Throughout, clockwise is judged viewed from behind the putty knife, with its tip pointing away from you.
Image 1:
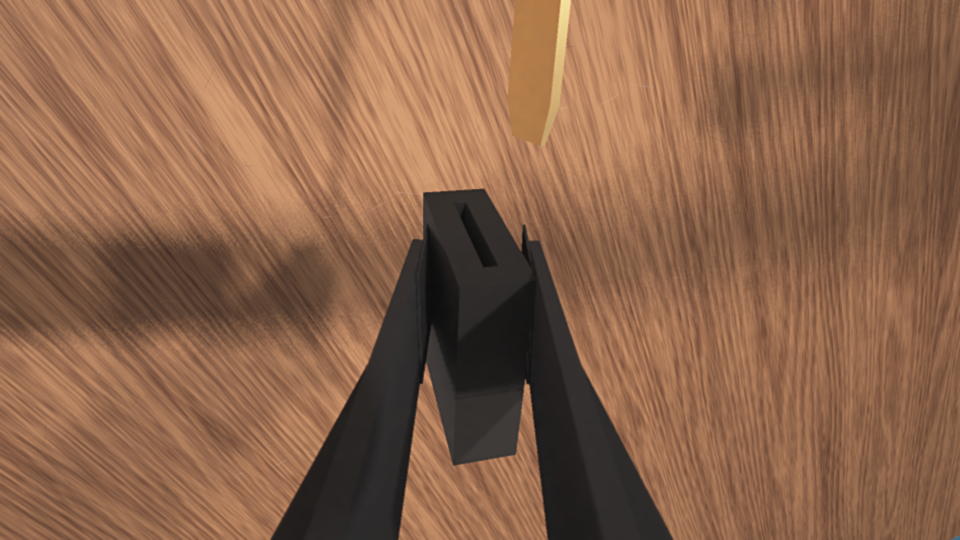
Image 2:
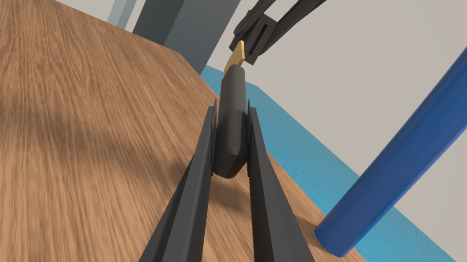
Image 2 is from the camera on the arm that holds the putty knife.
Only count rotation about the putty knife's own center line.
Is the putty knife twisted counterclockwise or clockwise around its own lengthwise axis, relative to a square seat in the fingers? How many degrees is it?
clockwise, 28°
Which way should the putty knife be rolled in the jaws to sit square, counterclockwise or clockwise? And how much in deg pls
counterclockwise, 28°
